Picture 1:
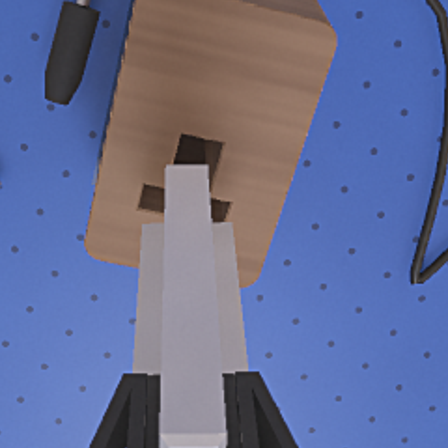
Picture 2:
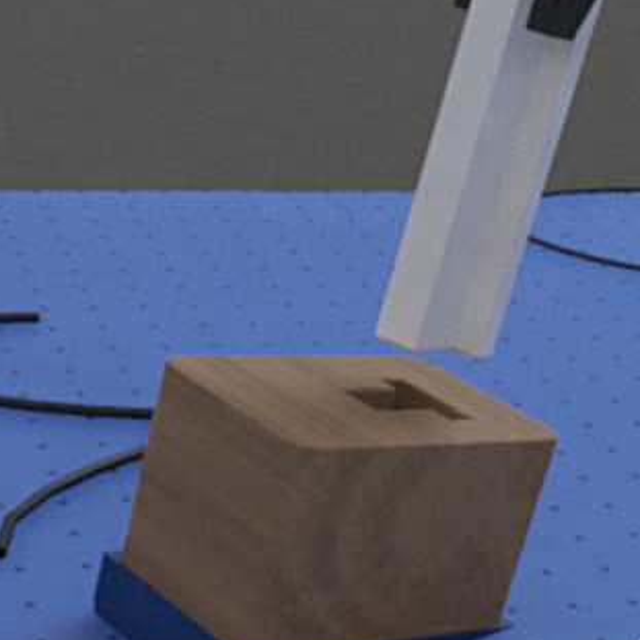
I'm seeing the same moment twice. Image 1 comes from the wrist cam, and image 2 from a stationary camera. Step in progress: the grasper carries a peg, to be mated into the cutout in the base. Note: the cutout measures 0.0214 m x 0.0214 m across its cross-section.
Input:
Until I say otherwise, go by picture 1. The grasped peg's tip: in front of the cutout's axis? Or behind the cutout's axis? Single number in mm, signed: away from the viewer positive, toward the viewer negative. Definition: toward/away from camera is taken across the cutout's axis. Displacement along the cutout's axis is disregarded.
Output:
+0.1
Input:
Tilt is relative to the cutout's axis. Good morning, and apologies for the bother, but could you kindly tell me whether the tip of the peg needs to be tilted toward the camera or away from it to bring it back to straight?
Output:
Away
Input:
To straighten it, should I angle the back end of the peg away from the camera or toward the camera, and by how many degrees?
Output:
Toward the camera, 2 degrees
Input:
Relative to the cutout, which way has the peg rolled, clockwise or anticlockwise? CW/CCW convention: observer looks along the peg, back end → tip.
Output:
Anticlockwise
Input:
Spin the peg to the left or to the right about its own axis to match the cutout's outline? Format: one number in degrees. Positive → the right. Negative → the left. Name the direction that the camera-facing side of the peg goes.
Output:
+14
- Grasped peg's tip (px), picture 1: x=187, y=202
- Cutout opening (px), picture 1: x=191, y=179
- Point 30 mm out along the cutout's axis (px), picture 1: x=193, y=244
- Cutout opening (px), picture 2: x=399, y=398
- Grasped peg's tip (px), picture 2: x=420, y=345
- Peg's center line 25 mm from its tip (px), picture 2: x=457, y=221
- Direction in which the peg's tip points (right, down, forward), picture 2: [-0.26, 0.91, 0.32]
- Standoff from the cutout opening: 11.7 mm
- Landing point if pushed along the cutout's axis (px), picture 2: x=404, y=400
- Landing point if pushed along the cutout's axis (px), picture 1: x=186, y=179
